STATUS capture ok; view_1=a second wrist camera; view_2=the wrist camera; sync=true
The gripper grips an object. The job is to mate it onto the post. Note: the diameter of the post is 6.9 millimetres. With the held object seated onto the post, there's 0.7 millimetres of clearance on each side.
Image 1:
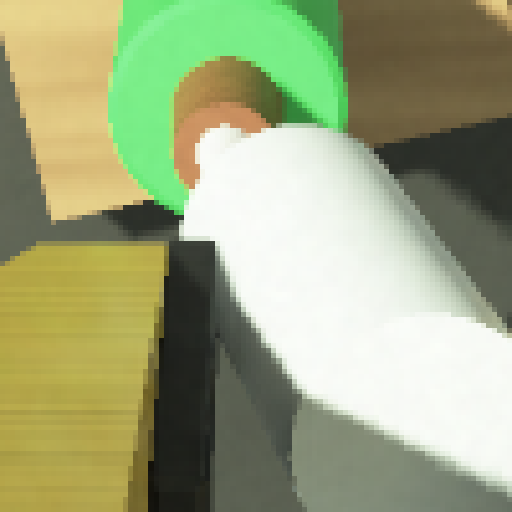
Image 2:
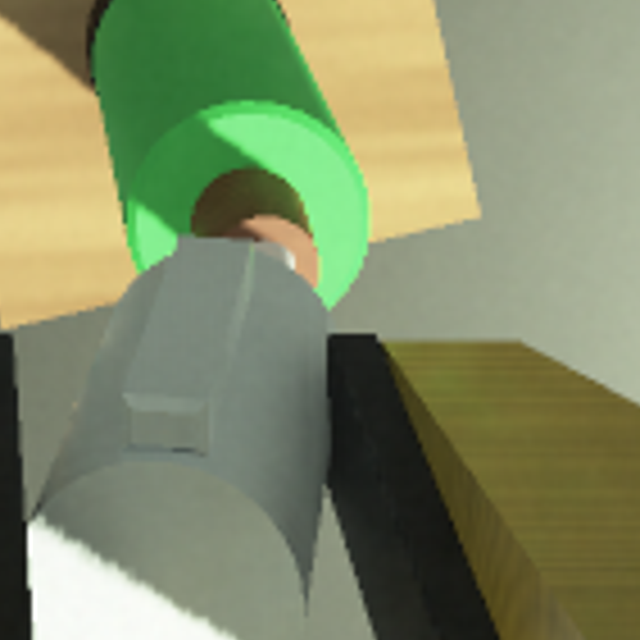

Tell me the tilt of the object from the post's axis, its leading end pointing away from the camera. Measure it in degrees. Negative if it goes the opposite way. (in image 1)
0
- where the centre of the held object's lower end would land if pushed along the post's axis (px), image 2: [209, 305]
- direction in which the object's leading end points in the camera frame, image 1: [-0.18, -0.27, 0.94]
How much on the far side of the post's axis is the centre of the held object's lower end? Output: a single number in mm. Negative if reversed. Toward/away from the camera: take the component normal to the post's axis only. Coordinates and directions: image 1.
0.0
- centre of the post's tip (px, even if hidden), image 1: [225, 185]
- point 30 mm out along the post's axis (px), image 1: [219, 375]
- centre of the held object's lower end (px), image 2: [223, 357]
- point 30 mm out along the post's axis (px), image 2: [351, 520]
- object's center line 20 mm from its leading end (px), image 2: [183, 504]
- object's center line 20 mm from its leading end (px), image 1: [372, 360]
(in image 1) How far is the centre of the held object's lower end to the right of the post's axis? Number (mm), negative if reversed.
3.7
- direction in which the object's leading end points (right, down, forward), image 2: [0.18, -0.16, 0.97]
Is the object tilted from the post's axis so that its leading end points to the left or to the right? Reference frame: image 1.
left
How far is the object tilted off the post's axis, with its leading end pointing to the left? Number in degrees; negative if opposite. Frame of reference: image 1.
11
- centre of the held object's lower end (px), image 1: [292, 232]
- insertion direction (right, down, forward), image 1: [0.00, -0.28, 0.96]
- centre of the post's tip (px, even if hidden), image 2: [277, 304]
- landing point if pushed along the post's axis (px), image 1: [290, 184]
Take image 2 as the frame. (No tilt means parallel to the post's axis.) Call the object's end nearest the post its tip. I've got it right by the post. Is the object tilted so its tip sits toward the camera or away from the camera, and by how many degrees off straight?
Tip away from the camera, 3°
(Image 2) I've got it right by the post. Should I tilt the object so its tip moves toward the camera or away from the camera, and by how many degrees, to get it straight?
Tip toward the camera, 3°
